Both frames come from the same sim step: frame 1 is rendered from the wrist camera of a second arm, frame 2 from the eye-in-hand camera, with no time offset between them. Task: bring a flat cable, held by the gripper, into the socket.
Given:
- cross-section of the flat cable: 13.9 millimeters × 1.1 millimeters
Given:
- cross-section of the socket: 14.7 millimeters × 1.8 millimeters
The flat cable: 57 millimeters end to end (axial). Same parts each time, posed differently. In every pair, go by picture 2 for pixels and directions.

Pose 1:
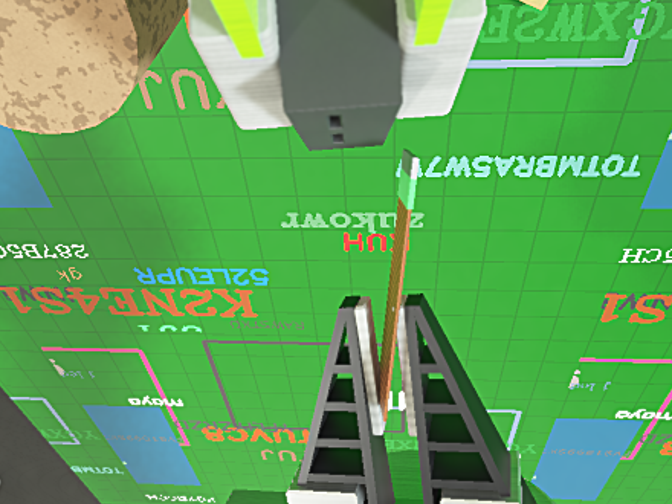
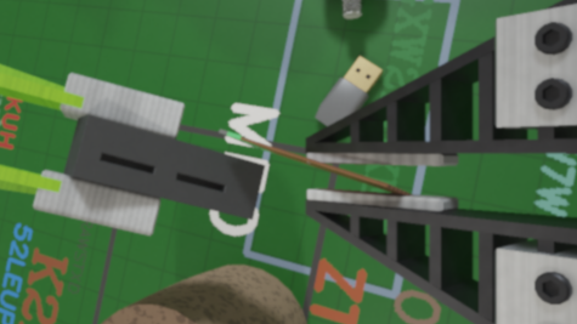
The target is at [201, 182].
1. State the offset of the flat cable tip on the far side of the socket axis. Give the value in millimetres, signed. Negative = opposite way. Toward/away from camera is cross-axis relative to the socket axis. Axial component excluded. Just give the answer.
9.1
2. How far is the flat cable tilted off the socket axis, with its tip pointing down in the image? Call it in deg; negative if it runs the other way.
-11.6
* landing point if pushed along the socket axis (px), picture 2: [233, 138]
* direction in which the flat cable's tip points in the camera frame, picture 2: [-0.53, -0.21, 0.82]

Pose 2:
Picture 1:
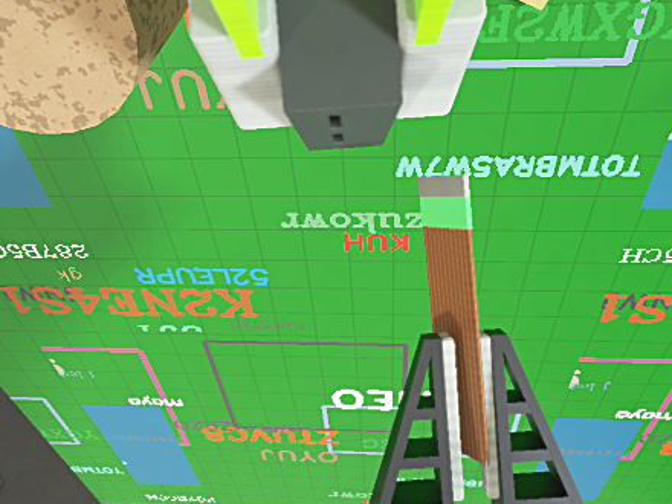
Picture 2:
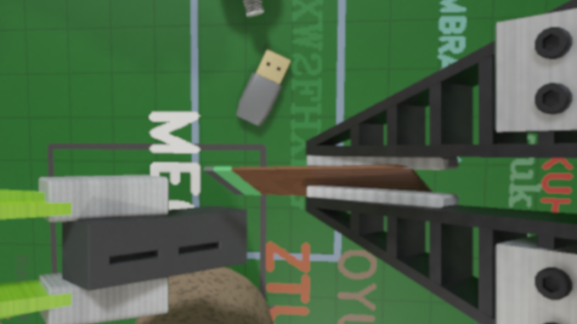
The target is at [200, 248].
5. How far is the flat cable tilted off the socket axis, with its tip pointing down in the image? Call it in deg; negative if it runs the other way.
3.0
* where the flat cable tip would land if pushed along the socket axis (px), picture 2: [201, 179]
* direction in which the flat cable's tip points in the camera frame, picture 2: [-0.69, 0.04, 0.73]

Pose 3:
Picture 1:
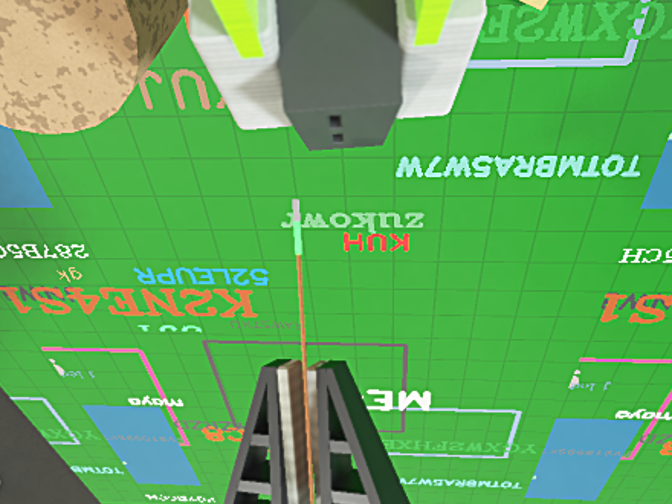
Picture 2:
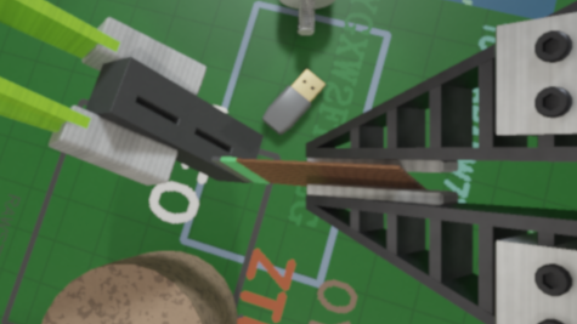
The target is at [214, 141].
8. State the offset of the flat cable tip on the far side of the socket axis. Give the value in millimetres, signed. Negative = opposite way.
-3.5
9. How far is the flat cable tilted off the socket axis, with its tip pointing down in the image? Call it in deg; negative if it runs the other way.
-0.7
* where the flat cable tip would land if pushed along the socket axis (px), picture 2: [204, 168]
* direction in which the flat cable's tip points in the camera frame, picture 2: [-0.60, -0.02, 0.80]

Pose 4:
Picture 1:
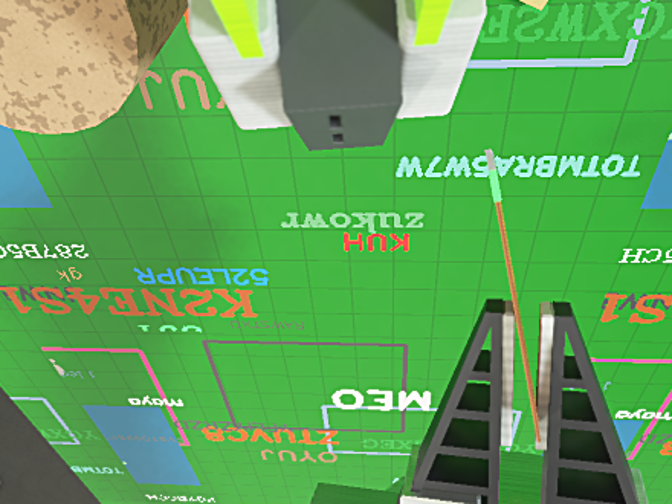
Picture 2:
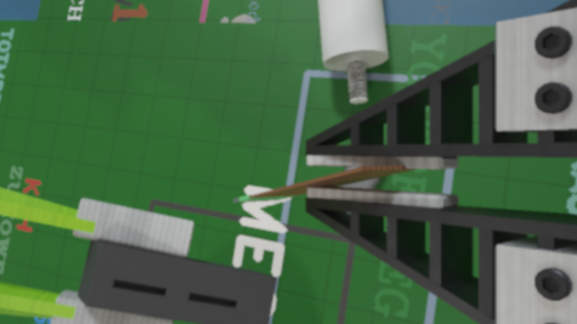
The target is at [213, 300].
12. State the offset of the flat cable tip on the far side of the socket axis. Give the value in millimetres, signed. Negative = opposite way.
4.4
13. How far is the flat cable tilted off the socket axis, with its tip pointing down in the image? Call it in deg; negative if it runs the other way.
6.4
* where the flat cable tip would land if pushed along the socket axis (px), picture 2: [249, 199]
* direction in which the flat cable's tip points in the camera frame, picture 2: [-0.36, 0.19, 0.91]
